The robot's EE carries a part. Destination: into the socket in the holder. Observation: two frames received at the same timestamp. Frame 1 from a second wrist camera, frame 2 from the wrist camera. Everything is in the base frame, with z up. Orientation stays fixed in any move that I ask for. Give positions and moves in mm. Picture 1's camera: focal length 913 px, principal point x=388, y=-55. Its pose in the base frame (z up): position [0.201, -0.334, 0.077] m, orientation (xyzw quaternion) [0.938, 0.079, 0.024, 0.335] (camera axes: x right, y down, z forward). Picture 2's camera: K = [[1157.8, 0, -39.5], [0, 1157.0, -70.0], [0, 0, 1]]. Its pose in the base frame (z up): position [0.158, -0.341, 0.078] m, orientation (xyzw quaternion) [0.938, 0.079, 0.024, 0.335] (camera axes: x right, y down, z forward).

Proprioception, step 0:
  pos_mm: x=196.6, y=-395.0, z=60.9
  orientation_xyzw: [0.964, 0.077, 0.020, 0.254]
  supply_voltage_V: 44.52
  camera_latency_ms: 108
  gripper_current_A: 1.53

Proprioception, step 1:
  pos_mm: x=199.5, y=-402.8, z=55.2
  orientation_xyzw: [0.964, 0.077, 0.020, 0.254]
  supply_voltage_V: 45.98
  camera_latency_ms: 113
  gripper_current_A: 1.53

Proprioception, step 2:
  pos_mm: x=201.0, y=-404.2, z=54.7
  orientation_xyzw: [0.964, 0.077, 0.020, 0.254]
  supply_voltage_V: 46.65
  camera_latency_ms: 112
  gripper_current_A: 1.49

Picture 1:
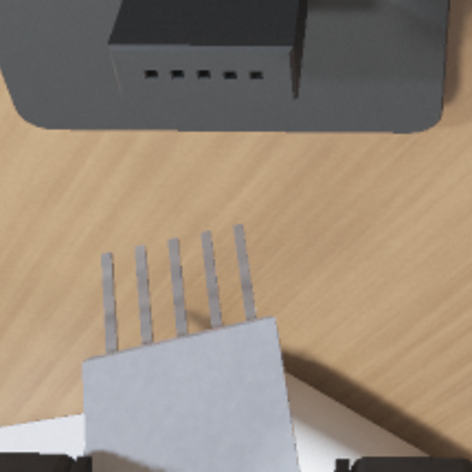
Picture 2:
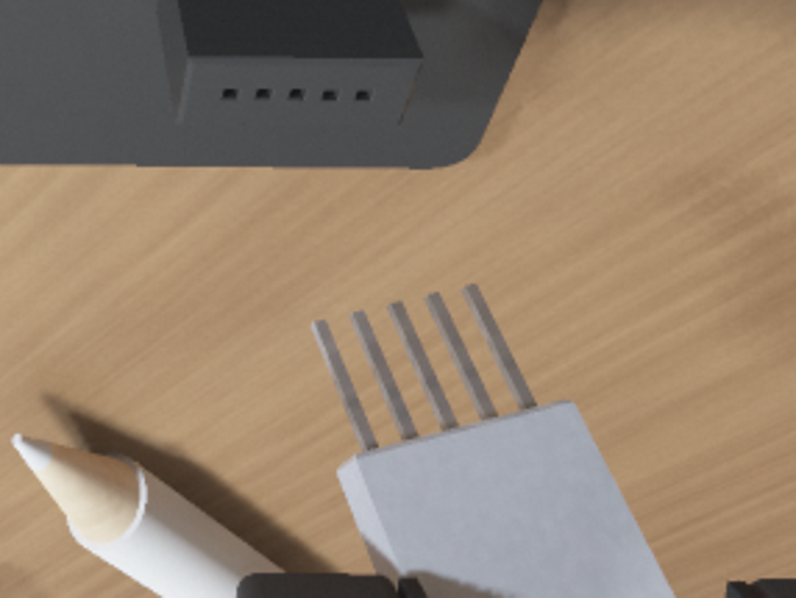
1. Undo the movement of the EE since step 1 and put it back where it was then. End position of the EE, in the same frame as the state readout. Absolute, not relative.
x=199.5, y=-402.8, z=55.2
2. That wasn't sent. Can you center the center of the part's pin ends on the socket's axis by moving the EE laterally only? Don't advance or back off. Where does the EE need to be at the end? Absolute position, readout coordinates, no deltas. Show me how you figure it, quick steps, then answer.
Now at x=201.0, y=-404.2, z=54.7
Move by x=-0.7, y=-2.8, z=0.0
x: 201.0 - 0.7 = 200.3
y: -404.2 - 2.8 = -407.0
z: 54.7 + 0.0 = 54.7
=> x=200.3, y=-407.0, z=54.7
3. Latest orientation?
[0.964, 0.077, 0.020, 0.254]
